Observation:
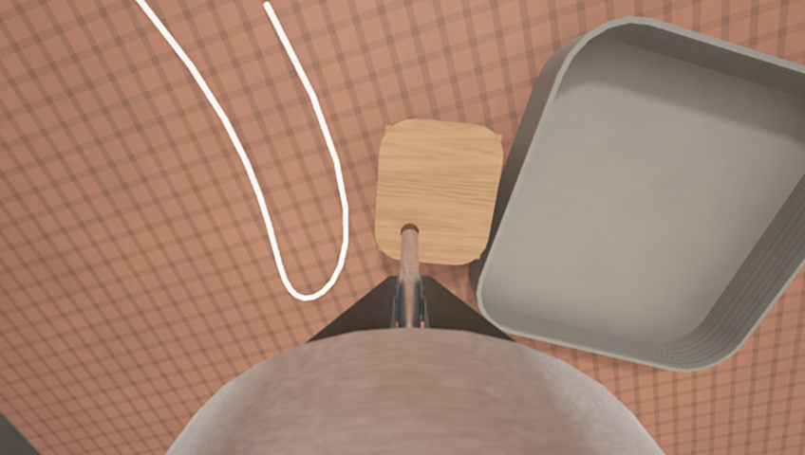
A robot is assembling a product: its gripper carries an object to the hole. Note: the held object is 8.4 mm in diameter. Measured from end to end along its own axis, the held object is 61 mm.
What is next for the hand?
Tilt the object's rear end 19° toward the camera, pivoting on its leading end. Shift the object 1 mm toward the camera. Then slide it straight in.

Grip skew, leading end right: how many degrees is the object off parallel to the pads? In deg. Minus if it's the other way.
1

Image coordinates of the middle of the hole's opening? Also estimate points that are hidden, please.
(409, 232)

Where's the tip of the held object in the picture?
(409, 235)

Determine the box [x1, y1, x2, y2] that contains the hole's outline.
[400, 223, 419, 241]

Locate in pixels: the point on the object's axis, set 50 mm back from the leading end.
(409, 321)

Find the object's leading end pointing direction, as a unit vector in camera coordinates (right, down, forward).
[0.02, -0.61, 0.79]

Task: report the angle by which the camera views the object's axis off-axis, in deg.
39°

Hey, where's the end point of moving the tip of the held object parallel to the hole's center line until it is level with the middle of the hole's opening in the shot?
(409, 234)

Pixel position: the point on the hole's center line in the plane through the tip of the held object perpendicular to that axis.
(409, 233)

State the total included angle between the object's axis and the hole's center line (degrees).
19°
